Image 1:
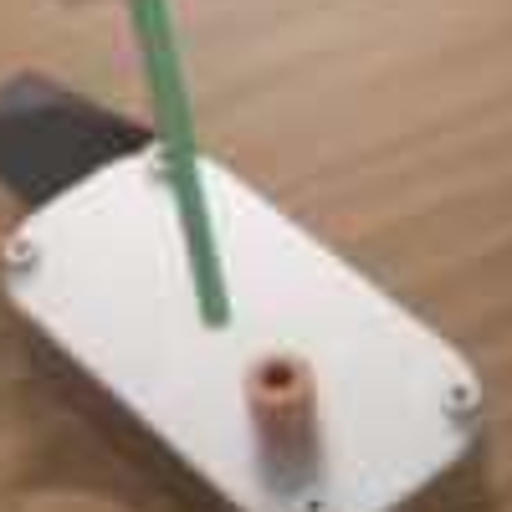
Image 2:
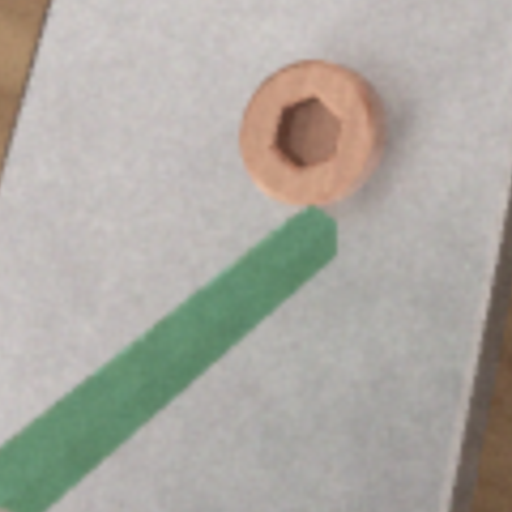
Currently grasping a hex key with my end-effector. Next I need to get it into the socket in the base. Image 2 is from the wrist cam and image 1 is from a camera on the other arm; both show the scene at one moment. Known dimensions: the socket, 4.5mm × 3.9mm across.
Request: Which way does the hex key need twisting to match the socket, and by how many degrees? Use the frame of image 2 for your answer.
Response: Clockwise, 9°
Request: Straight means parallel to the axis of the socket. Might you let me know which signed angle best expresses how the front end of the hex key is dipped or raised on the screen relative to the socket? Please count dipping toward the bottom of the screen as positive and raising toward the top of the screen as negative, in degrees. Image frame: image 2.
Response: -17°
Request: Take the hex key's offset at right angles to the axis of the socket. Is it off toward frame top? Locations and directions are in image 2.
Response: No
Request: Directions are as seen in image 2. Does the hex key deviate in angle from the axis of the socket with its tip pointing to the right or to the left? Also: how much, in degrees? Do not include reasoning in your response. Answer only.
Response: 12° right
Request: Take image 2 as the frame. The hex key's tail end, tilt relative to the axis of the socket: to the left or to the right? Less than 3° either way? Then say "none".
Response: left
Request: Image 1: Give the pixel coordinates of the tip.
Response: (218, 324)
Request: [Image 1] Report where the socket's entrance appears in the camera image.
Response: (277, 376)
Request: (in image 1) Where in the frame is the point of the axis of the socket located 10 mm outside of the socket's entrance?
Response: (268, 321)
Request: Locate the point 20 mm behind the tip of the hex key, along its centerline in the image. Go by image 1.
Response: (184, 173)
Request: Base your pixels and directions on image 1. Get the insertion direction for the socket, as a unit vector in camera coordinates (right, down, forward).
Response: [0.09, 0.74, 0.66]
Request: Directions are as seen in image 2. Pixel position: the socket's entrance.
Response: (305, 131)
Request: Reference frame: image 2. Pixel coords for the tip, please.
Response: (314, 235)
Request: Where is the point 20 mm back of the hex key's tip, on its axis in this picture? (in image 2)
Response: (149, 372)
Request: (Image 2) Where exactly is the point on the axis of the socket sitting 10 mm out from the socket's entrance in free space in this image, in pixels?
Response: (273, 127)
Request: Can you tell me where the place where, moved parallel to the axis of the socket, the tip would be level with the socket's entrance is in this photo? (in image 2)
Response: (338, 232)
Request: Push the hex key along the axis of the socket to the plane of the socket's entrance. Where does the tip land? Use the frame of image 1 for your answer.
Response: (226, 368)
